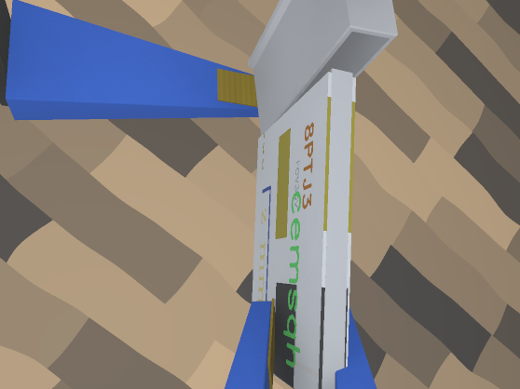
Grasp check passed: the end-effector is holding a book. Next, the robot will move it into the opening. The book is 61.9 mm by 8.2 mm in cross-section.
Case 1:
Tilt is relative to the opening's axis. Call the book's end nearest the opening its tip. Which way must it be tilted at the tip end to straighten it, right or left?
left
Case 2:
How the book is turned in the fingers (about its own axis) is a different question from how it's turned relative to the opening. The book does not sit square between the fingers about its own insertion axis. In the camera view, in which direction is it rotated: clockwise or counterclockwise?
Clockwise
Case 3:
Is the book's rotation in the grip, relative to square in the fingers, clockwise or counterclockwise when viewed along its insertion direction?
Clockwise
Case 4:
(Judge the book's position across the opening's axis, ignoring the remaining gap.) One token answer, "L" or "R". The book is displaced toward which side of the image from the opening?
L
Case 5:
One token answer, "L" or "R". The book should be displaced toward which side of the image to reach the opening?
R
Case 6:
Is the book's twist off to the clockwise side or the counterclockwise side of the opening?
counterclockwise
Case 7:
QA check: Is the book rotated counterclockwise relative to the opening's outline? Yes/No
Yes
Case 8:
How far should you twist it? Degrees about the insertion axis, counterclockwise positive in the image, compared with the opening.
-2.1
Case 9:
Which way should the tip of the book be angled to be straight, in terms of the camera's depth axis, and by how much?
Away from the camera, 4.8°
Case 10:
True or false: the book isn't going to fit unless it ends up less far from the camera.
False
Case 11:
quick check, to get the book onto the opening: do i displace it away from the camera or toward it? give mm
away from the camera, 3 mm
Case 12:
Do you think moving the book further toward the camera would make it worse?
Yes
